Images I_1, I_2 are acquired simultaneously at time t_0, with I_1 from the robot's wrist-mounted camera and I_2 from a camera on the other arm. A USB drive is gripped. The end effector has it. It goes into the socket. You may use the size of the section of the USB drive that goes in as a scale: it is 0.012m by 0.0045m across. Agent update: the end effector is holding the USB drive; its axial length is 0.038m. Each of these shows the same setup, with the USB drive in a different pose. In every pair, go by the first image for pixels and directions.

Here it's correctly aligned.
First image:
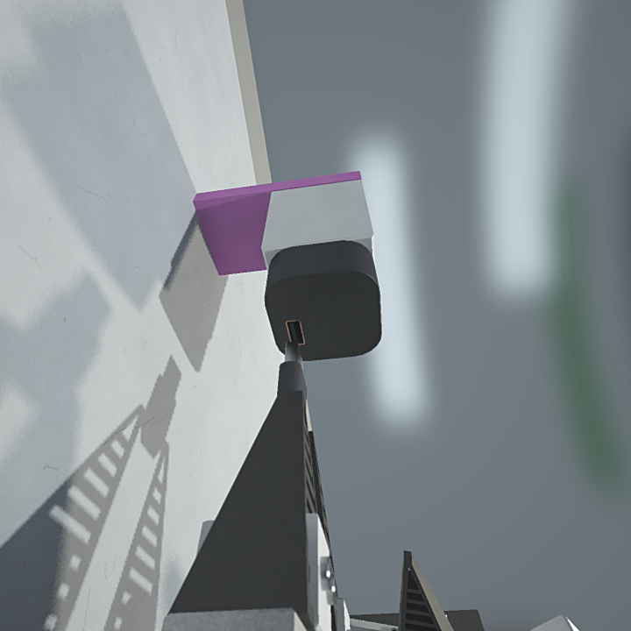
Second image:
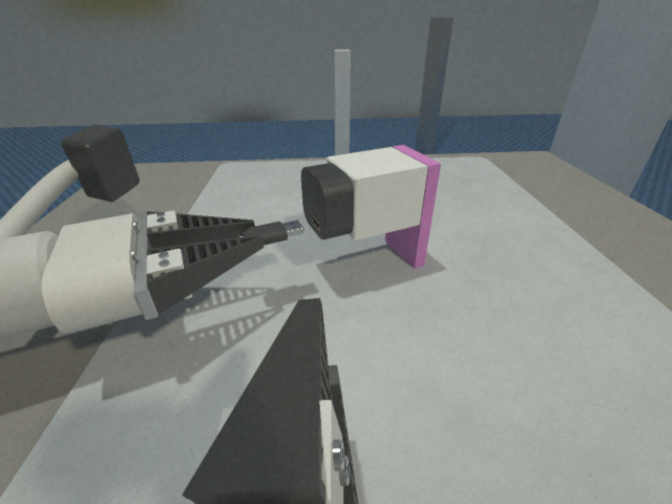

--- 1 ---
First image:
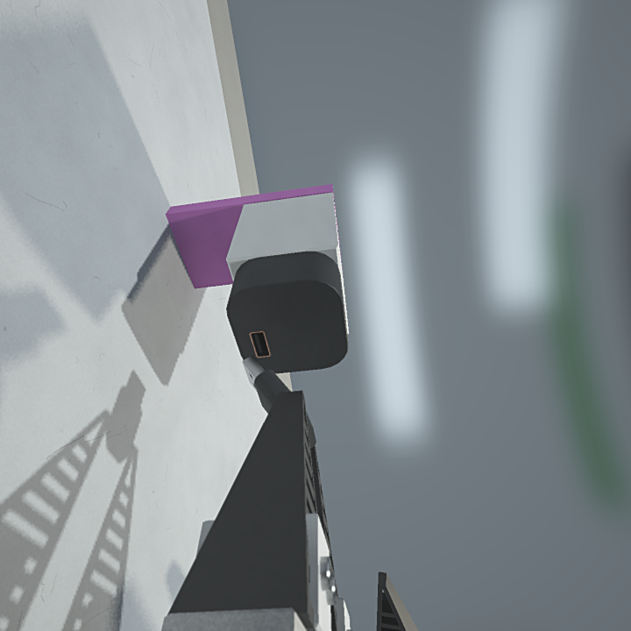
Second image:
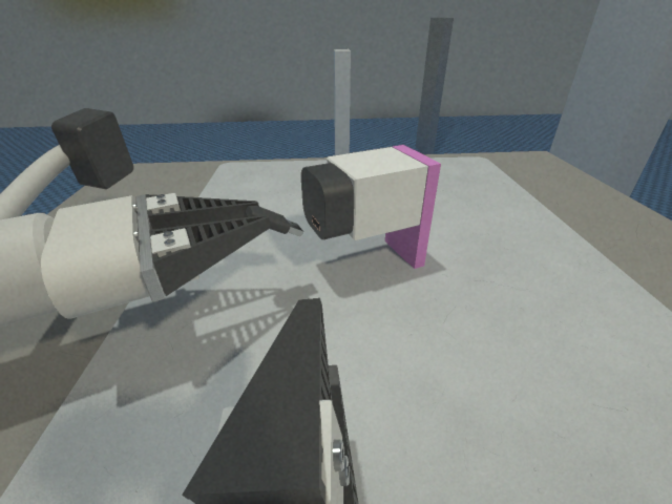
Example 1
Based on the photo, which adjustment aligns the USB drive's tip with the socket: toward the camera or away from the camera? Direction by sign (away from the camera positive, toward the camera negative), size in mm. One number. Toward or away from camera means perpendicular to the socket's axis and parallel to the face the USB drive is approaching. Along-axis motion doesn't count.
-1
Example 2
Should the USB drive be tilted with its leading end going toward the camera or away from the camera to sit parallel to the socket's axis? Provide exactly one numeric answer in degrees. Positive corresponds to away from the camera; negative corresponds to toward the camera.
-11
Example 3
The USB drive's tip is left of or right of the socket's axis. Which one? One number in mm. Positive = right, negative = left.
-2
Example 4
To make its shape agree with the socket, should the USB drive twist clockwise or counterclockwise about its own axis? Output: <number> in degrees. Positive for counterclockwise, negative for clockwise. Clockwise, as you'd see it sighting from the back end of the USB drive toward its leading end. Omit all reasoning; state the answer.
0
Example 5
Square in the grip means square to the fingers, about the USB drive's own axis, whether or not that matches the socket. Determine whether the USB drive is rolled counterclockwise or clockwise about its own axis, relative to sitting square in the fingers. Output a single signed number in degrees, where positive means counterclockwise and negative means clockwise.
-1
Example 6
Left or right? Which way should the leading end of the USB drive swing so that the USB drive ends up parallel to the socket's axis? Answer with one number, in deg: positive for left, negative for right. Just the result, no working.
-33
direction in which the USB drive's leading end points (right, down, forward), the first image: [-0.57, -0.47, 0.67]
